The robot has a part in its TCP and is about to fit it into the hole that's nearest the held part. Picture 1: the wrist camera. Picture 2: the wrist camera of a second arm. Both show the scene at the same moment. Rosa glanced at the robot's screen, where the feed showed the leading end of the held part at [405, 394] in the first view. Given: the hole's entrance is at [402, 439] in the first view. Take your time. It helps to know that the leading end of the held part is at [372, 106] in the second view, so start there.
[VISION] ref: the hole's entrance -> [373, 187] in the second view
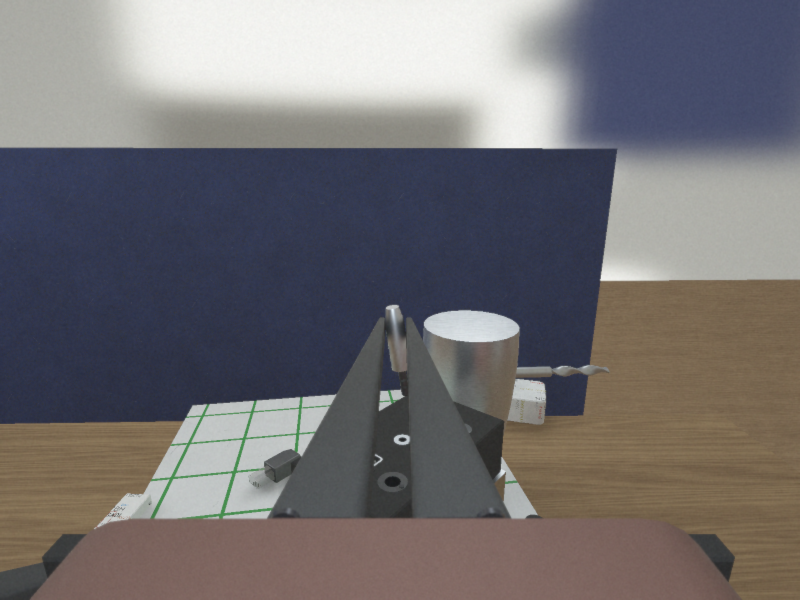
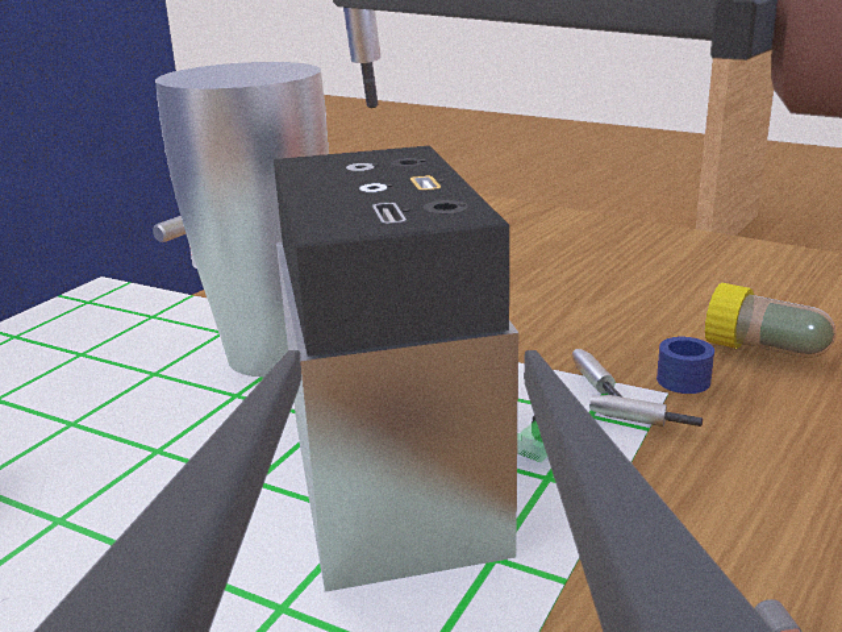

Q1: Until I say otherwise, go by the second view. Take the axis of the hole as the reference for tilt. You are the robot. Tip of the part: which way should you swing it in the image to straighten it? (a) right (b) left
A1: b
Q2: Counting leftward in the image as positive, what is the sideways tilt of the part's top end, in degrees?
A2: 4°
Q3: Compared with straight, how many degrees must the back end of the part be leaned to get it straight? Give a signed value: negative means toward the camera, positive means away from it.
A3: +7°
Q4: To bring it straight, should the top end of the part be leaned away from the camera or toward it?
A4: Lean it 7 degrees away from the camera.
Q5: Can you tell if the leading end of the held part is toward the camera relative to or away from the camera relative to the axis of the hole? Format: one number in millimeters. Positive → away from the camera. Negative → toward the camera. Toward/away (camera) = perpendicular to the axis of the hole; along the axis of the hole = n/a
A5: 0.7
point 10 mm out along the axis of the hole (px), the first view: [402, 421]
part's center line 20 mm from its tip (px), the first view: [399, 355]
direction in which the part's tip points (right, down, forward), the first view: [0.14, 0.95, 0.29]
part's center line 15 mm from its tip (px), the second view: [365, 55]
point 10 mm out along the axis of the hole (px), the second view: [371, 155]
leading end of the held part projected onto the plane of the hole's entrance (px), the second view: [377, 186]
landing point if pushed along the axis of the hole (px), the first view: [405, 440]
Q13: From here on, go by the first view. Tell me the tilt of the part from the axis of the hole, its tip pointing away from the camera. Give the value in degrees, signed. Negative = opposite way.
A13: 1
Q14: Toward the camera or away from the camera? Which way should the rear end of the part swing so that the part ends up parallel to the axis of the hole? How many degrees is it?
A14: 1 deg away
